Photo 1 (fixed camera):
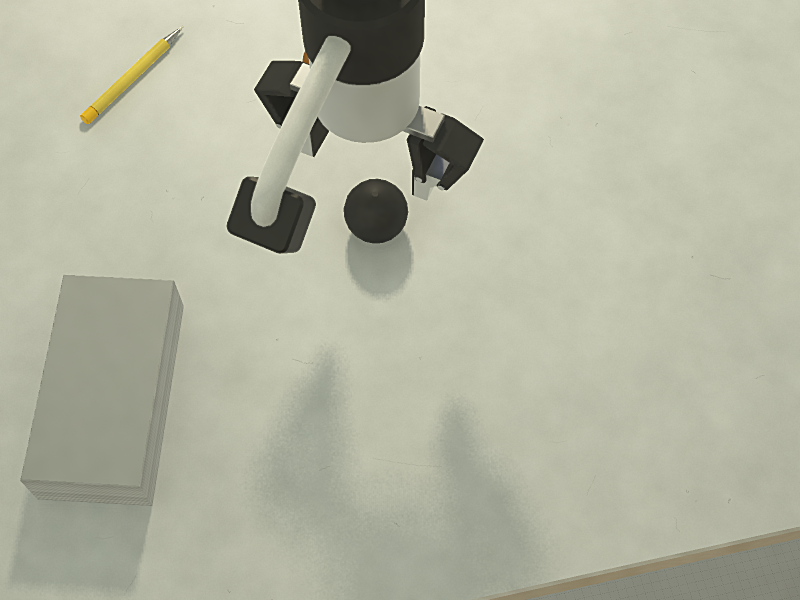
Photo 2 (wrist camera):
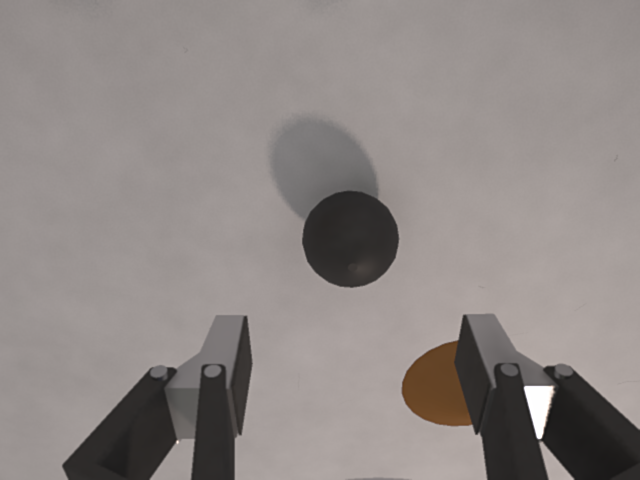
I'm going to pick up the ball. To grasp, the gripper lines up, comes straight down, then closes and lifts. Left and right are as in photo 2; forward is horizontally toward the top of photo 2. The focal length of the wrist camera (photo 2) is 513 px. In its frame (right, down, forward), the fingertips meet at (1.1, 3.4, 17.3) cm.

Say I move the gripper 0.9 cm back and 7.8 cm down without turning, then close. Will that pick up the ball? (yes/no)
yes

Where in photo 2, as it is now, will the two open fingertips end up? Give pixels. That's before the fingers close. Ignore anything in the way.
(270, 238) and (417, 237)
